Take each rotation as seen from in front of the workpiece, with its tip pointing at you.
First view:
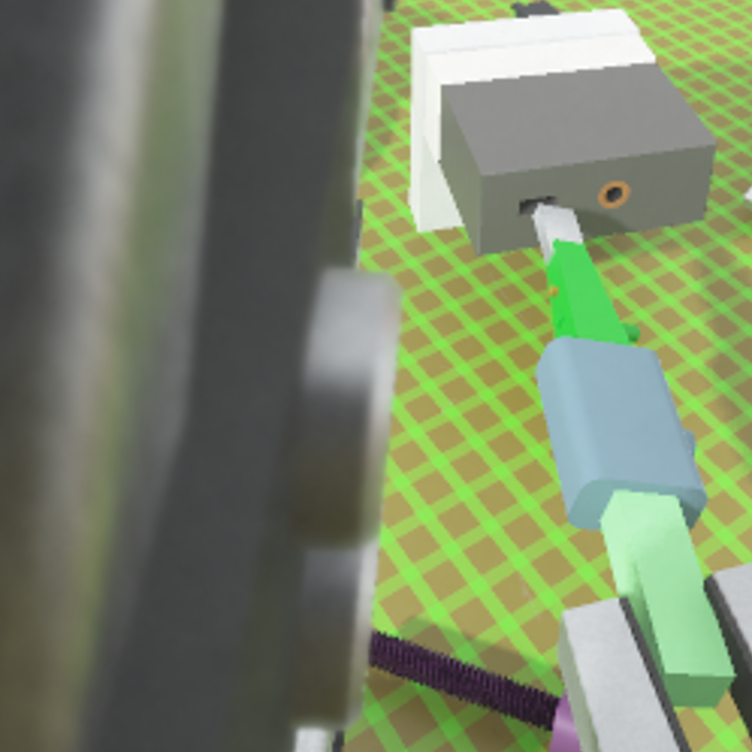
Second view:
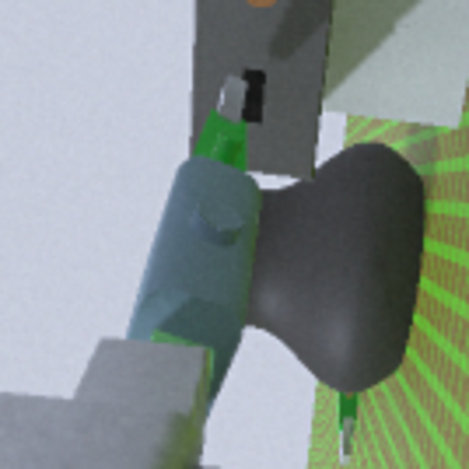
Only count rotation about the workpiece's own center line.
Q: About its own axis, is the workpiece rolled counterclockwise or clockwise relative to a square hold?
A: counterclockwise
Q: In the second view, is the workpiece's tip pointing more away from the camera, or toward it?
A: away
